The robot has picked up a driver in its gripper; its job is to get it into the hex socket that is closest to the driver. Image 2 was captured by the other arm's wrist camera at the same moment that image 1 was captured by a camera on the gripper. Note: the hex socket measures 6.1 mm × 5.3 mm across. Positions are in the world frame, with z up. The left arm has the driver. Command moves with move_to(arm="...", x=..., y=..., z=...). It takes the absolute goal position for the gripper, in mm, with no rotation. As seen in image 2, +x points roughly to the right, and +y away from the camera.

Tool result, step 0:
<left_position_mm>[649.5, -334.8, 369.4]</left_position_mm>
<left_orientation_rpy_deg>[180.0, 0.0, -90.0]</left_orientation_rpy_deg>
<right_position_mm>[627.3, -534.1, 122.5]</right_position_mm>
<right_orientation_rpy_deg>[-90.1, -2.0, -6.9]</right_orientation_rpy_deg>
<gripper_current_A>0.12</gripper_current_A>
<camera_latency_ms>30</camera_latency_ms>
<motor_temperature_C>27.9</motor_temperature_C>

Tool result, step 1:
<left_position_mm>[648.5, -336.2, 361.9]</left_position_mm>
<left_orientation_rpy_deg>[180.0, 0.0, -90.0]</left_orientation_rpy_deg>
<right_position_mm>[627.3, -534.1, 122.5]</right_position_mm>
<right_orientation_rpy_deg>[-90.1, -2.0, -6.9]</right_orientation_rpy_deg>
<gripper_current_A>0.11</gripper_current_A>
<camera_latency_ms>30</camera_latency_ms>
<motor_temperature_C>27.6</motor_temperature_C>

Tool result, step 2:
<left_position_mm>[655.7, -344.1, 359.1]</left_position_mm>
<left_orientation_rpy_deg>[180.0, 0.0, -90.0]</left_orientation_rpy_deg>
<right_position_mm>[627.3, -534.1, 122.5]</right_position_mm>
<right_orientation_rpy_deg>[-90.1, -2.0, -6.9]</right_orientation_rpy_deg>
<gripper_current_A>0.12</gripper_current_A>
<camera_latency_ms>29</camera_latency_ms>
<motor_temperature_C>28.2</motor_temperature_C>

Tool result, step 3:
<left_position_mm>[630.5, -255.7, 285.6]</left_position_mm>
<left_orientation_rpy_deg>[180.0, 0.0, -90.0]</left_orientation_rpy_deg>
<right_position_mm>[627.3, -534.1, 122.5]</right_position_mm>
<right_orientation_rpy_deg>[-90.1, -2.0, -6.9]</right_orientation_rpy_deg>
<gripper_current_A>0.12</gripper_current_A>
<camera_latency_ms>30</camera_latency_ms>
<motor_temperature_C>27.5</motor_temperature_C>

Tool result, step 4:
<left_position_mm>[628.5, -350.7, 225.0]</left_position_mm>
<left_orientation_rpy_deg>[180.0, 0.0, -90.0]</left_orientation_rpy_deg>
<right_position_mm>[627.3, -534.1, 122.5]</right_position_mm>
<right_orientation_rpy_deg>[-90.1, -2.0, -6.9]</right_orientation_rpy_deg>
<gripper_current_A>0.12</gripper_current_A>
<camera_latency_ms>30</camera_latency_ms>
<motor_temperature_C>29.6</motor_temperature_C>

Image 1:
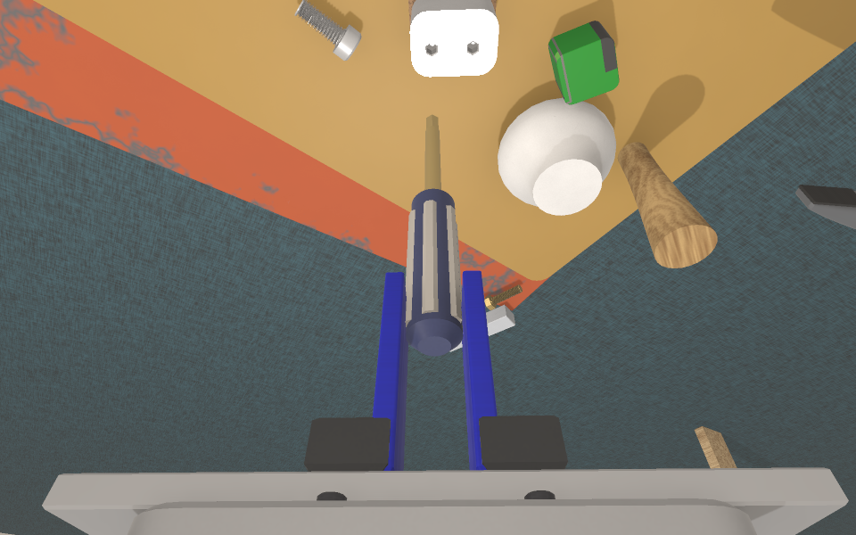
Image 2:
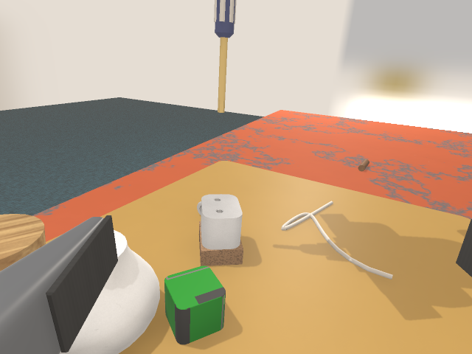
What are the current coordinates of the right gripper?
[627.3, -534.1, 122.5]
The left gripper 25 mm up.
move_to(arm="left", x=628.5, y=-350.7, z=250.0)
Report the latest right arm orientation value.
[-90.1, -2.0, -6.9]
